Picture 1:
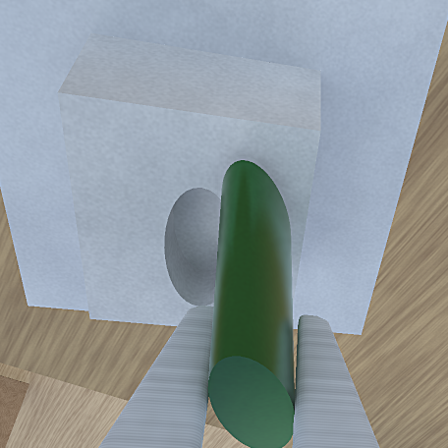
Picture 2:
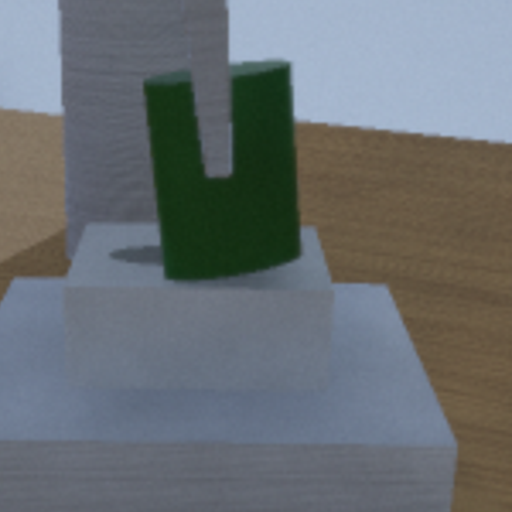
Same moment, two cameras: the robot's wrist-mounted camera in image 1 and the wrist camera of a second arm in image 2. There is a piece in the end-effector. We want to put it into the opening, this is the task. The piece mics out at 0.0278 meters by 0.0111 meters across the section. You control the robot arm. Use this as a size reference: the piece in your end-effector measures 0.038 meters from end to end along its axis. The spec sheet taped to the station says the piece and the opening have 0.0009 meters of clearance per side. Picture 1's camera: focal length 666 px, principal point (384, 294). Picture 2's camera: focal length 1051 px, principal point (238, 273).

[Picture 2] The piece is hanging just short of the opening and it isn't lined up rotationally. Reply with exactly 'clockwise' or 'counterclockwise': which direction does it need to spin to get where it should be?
clockwise
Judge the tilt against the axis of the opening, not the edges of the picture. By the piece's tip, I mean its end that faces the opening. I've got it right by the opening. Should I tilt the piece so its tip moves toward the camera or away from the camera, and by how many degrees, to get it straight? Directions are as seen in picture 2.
Tip toward the camera, 3°
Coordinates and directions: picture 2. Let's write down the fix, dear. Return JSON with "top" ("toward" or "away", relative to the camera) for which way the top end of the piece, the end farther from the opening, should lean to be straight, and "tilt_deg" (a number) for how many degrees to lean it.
{"top": "away", "tilt_deg": 3}
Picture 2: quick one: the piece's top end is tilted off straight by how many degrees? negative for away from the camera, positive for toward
+3°
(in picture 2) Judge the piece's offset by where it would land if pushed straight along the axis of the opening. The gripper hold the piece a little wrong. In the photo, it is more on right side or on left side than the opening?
Right side
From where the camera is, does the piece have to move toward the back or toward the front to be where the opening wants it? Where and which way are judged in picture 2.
back
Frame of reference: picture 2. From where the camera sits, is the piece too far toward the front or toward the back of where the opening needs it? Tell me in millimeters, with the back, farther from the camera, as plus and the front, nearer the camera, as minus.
-10 mm
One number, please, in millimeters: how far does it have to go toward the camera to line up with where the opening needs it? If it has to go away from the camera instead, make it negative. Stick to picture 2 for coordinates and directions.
-10 mm
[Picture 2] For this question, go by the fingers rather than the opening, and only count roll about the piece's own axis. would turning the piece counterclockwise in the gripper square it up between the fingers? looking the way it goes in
no
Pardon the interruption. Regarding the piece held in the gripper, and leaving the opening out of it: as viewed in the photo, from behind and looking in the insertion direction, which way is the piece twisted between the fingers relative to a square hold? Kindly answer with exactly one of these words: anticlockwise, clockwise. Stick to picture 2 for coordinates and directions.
anticlockwise
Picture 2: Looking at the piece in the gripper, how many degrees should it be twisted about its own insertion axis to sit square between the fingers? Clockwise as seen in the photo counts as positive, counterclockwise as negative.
15°
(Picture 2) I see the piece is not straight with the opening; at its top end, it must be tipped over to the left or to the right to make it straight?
It must be tipped to the right.
